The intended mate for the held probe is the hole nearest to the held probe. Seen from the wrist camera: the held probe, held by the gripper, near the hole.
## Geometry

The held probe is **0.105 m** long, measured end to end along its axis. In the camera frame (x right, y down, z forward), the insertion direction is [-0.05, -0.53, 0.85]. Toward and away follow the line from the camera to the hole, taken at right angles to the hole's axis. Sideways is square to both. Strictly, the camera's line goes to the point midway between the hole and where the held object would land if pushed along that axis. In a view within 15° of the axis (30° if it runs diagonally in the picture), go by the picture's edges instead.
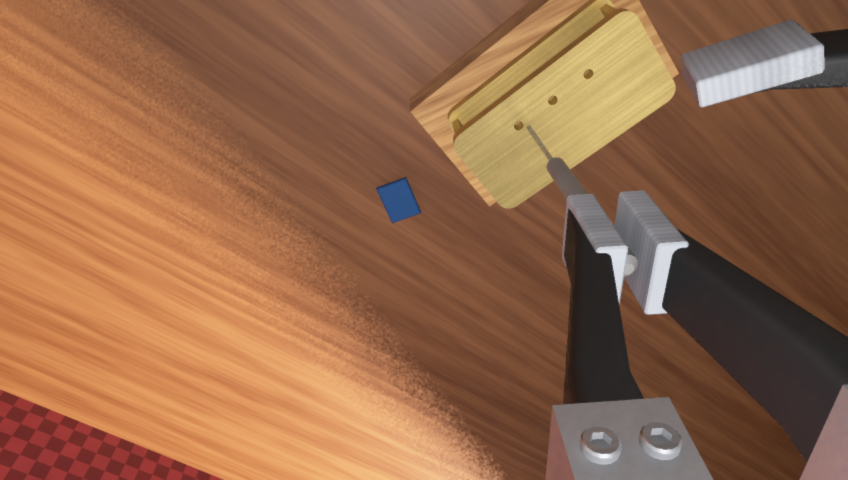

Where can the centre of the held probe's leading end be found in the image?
(527, 125)

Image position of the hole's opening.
(518, 125)

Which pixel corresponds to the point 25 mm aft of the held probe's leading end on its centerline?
(543, 148)

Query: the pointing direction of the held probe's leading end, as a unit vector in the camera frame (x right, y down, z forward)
[-0.08, -0.51, 0.86]

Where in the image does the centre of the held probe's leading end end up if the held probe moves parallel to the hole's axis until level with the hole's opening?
(527, 125)

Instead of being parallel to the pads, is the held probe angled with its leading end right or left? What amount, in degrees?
left, 2 deg

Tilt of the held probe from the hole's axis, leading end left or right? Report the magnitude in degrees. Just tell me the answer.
left, 2 deg

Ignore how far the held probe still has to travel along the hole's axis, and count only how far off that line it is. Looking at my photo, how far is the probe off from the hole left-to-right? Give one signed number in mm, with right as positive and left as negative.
+2.9 mm

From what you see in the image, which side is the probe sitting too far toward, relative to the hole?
The right

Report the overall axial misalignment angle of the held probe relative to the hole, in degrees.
2 deg
